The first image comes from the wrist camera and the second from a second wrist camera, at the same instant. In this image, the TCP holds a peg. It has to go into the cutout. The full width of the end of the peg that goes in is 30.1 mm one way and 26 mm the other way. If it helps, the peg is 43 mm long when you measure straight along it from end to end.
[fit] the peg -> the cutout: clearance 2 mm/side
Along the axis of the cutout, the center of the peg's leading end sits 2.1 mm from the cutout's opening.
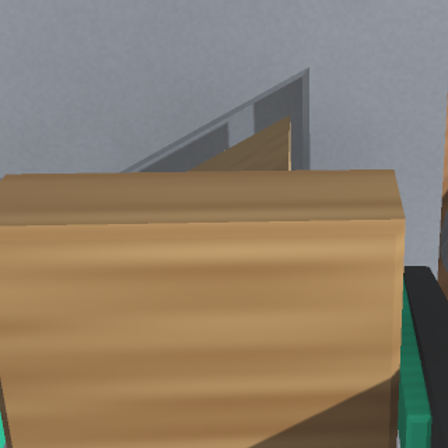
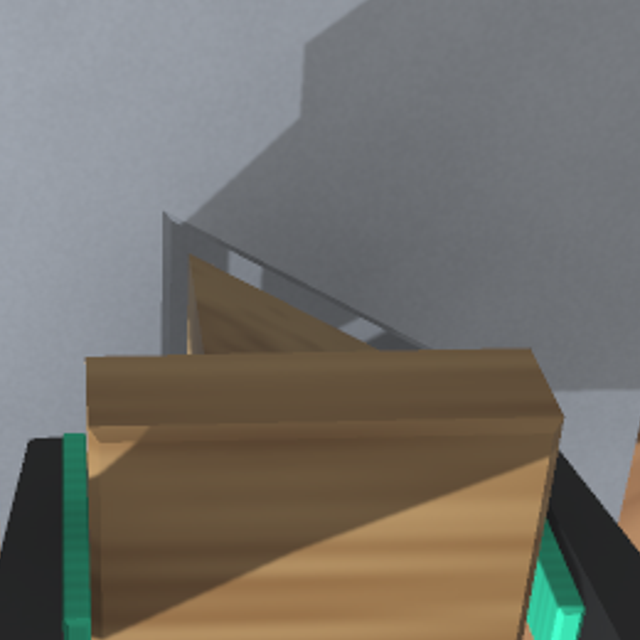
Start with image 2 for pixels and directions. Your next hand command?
It's lined up and straight, so guide it straight in.
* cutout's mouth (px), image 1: (230, 198)
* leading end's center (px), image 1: (231, 211)
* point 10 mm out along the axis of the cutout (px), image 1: (225, 230)
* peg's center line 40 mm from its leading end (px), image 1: (204, 387)
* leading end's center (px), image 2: (262, 370)
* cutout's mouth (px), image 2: (262, 368)
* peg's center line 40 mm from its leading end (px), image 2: (308, 594)
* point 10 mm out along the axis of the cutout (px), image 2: (271, 416)
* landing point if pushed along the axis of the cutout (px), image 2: (260, 360)
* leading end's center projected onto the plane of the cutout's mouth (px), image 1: (232, 205)
